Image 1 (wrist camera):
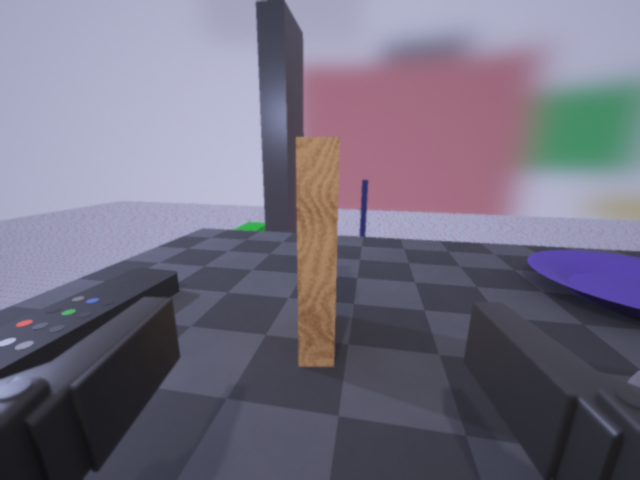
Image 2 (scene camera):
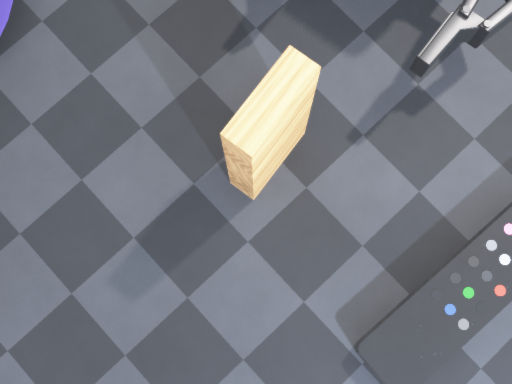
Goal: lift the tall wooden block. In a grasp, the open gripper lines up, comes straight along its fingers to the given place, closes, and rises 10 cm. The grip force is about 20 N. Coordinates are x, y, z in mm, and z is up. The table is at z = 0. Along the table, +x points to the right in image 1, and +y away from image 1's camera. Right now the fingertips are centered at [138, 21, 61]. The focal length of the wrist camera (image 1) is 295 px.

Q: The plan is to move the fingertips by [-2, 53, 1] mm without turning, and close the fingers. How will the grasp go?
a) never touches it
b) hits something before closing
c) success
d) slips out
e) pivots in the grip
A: a
